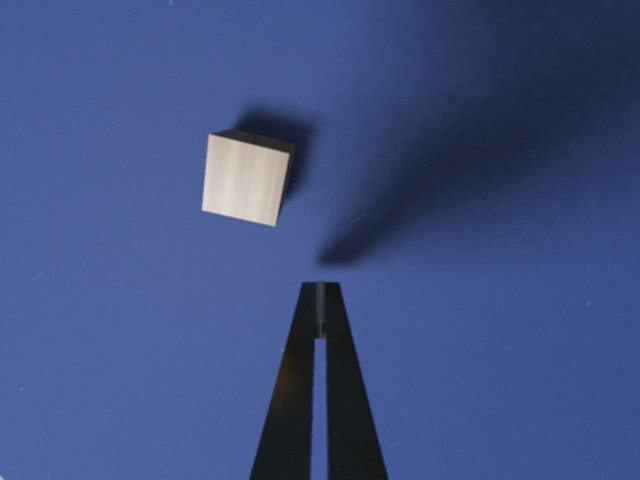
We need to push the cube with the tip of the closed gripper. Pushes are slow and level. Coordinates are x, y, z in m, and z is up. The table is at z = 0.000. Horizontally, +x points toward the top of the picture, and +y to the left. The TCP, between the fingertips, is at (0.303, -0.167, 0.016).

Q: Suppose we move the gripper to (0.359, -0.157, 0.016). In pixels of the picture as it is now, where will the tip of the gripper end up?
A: (293, 152)

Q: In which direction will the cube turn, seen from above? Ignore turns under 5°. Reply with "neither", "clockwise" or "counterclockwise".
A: counterclockwise
